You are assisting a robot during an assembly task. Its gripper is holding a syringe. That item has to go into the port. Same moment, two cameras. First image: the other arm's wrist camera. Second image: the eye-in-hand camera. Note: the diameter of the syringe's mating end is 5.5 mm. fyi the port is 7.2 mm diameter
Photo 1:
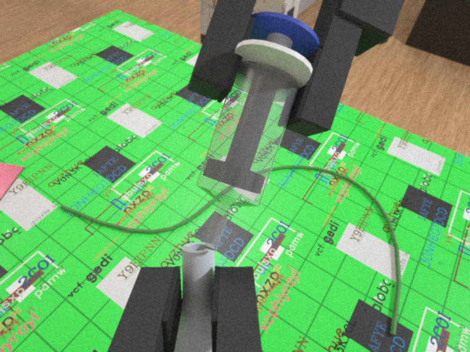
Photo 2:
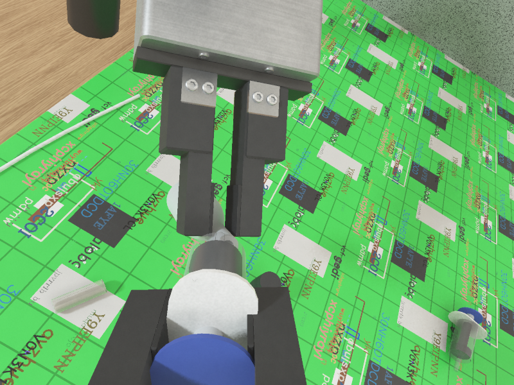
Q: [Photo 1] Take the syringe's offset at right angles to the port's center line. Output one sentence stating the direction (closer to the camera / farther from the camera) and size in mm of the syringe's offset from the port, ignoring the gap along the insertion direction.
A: The syringe is 6.7 mm closer to the camera.
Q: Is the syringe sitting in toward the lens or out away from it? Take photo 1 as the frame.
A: in
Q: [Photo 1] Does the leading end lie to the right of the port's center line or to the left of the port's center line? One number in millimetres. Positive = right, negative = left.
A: 4.2
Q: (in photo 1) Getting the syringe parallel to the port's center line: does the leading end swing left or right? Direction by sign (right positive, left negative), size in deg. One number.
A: 19
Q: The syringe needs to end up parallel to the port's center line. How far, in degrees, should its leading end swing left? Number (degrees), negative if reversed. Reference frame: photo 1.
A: -19
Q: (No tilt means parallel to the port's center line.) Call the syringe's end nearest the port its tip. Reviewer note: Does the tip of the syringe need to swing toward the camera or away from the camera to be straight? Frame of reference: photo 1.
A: The tip needs to swing 9° away from the camera.
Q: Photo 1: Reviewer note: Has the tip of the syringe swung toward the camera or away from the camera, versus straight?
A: The tip has swung 9° toward the camera.
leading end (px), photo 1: (209, 248)
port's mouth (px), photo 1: (198, 247)
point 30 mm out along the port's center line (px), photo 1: (197, 166)
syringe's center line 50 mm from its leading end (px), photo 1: (254, 115)
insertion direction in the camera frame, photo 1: [0.00, 0.99, 0.12]
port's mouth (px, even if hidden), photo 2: (226, 247)
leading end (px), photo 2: (220, 235)
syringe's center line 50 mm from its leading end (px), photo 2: (212, 304)
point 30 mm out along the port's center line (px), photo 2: (249, 273)
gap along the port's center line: 1.7 mm
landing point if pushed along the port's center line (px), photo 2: (219, 234)
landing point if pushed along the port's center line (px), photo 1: (209, 253)
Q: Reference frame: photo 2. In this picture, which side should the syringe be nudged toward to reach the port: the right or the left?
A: It should be nudged toward the right.
